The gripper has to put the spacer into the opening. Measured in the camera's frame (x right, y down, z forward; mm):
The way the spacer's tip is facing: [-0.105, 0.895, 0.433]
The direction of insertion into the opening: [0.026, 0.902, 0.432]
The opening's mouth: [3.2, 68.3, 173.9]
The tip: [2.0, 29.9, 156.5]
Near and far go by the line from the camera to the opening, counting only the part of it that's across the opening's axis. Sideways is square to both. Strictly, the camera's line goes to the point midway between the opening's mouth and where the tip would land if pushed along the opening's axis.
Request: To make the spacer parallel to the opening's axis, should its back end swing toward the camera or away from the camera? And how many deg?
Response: 0°
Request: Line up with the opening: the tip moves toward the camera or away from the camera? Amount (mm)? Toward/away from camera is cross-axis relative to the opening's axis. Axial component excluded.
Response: Toward, 1 mm
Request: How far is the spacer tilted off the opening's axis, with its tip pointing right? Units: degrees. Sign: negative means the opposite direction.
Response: -8
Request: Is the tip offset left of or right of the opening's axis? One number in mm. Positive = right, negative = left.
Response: 0
